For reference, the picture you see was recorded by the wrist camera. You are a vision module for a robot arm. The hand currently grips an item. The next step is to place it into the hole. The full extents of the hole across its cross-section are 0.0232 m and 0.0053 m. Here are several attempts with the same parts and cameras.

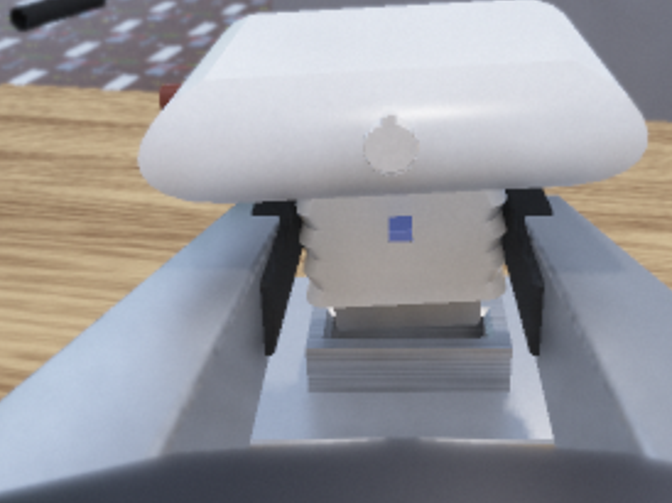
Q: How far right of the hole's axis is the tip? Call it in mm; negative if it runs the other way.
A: 0.0
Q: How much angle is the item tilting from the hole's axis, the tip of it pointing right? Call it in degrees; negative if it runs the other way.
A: +3.1
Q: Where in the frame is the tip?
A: (408, 320)
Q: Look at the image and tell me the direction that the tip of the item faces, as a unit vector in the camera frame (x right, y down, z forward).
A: [0.06, 0.91, 0.41]

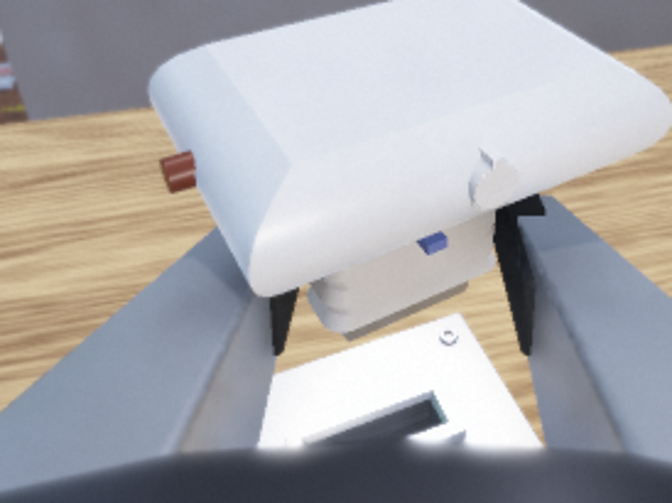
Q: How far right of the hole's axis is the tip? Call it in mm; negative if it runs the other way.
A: +4.6
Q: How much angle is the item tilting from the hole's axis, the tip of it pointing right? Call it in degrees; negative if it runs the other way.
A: +0.5
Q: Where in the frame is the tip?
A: (403, 308)
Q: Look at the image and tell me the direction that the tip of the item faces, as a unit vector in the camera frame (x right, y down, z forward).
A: [0.00, 0.82, 0.57]

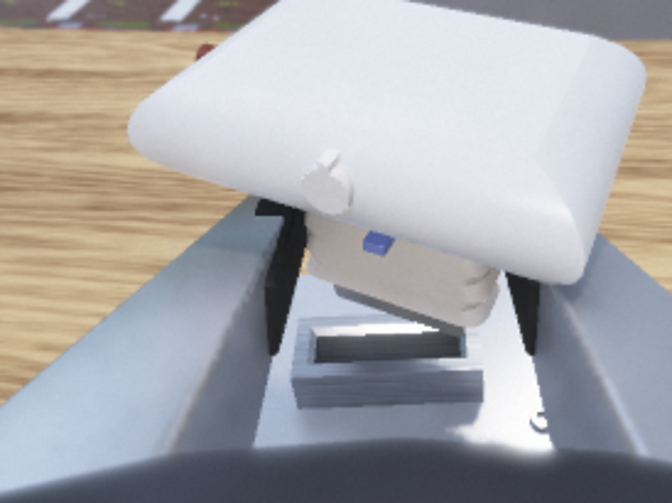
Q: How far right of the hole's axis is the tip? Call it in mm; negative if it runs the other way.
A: +2.8
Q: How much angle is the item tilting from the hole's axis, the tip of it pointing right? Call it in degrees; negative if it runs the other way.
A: -3.7
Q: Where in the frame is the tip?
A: (401, 308)
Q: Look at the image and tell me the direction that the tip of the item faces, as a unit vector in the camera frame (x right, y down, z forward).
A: [0.00, 0.82, 0.57]

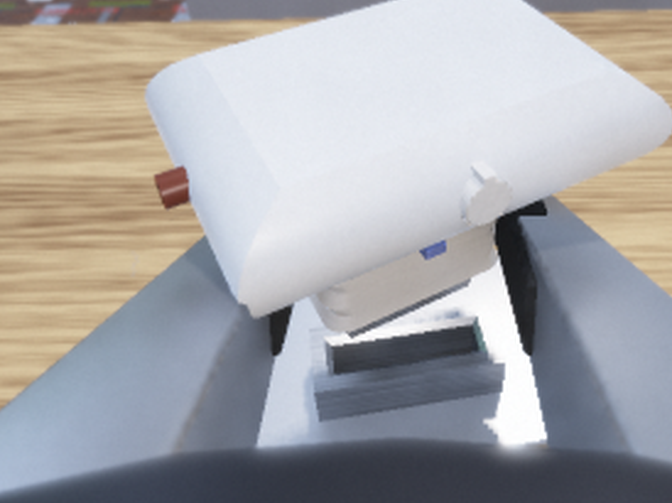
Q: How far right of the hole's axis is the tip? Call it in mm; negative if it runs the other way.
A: +0.5
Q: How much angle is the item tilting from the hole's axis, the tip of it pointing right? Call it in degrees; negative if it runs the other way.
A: -0.3
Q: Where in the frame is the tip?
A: (406, 304)
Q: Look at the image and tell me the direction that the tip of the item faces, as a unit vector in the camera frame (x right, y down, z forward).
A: [0.03, 0.79, 0.62]

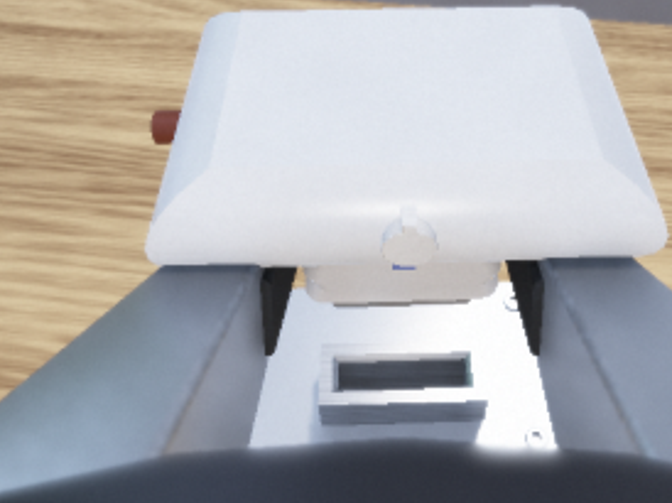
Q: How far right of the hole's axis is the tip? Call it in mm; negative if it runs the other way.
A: -0.3
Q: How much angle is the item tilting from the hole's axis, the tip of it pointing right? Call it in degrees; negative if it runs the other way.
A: +0.1
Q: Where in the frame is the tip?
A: (401, 297)
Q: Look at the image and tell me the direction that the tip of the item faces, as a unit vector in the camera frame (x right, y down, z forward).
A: [0.00, 0.73, 0.69]

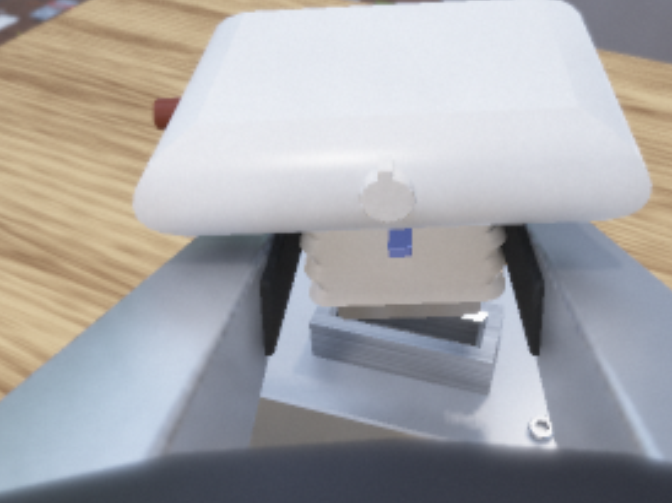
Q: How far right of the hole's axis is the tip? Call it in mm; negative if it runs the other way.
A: +0.2
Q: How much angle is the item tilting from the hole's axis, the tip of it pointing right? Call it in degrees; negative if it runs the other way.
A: +3.6
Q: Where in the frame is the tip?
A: (409, 309)
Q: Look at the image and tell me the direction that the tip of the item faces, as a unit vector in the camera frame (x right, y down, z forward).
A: [0.06, 0.83, 0.56]

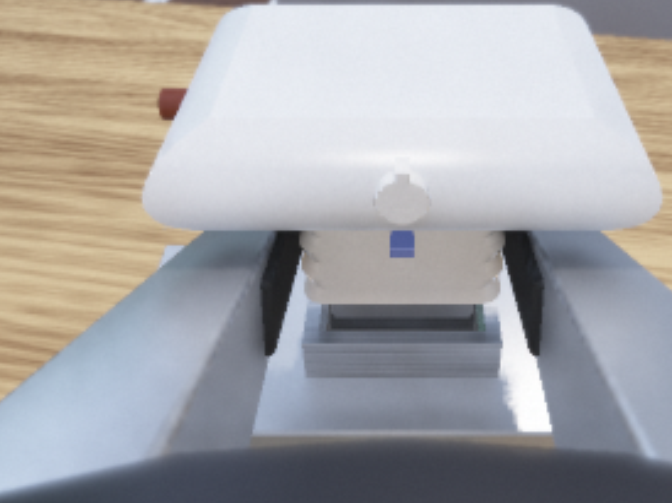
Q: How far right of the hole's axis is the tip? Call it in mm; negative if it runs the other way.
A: 0.0
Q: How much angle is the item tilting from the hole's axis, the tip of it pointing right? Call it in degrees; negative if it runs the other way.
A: 0.0
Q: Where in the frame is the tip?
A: (402, 308)
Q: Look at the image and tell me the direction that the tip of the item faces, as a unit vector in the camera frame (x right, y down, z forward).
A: [0.00, 0.82, 0.57]

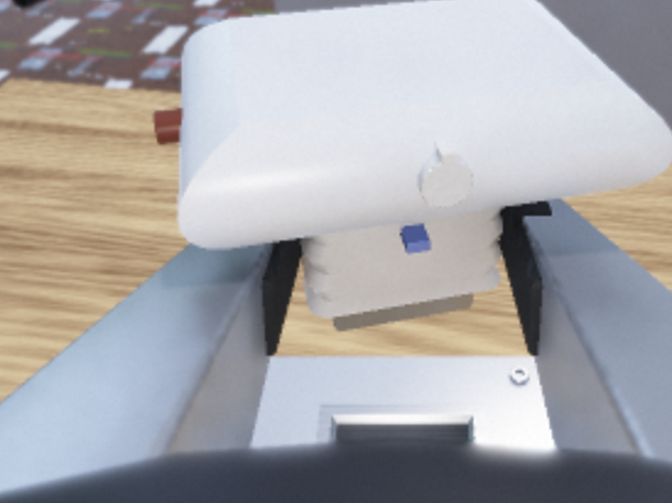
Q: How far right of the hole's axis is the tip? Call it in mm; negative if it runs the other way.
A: 0.0
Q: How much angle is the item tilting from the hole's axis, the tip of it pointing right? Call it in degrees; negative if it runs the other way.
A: 0.0
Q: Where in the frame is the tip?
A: (402, 312)
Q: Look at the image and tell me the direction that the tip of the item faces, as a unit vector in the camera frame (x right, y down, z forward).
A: [0.00, 0.85, 0.53]
